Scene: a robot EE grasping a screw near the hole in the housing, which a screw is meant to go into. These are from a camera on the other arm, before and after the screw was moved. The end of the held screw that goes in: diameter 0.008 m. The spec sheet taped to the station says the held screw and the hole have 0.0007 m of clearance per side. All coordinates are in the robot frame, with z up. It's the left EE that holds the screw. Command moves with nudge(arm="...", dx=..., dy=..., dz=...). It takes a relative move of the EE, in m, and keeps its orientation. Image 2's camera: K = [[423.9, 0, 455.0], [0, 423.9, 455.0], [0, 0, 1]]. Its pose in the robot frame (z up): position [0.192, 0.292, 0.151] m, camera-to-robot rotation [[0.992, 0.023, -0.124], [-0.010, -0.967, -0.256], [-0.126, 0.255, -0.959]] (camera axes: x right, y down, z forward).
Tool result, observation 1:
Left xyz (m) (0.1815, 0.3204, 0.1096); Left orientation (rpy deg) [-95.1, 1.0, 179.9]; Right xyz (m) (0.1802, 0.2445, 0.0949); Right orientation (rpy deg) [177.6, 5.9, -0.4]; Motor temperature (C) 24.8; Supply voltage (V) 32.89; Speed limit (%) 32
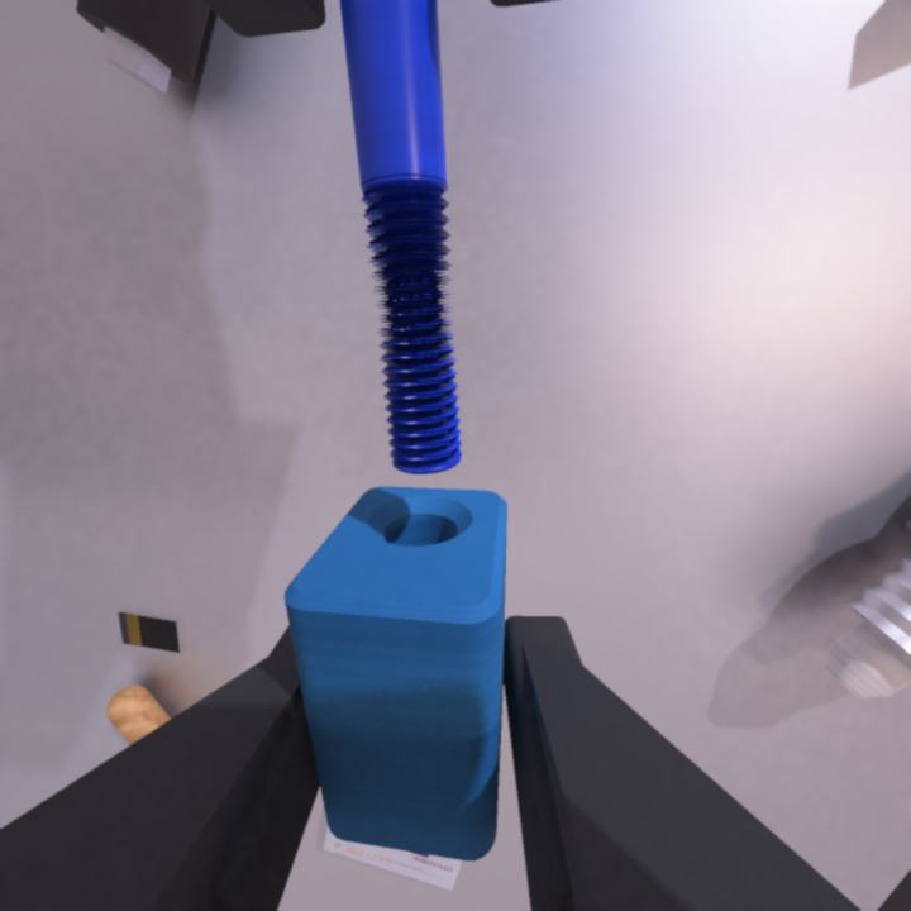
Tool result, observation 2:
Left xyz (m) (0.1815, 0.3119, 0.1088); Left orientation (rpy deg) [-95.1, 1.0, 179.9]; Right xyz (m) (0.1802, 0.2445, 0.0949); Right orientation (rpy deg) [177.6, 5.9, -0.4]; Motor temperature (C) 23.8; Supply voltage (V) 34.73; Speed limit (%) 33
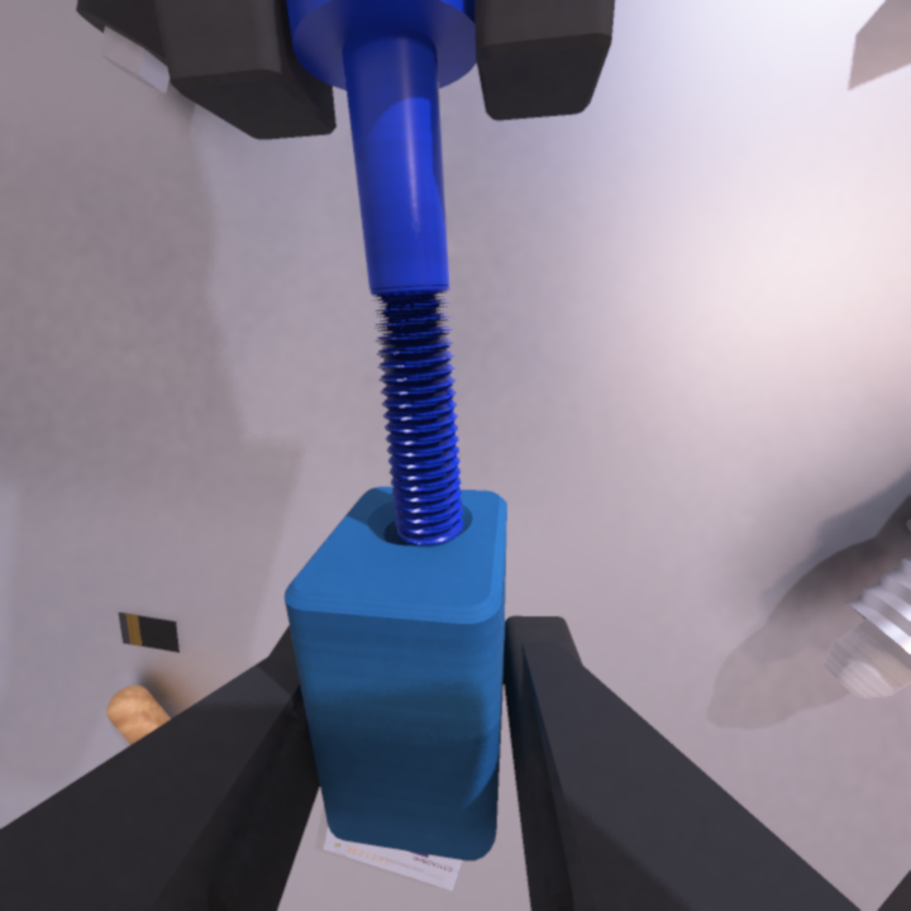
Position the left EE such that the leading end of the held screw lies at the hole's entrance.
nudge(arm="left", dx=-0.0018, dy=0.0000, dz=-0.0030)
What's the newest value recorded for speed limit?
33%
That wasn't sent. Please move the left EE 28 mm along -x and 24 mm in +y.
nudge(arm="left", dx=-0.0280, dy=0.0240, dz=0.0000)
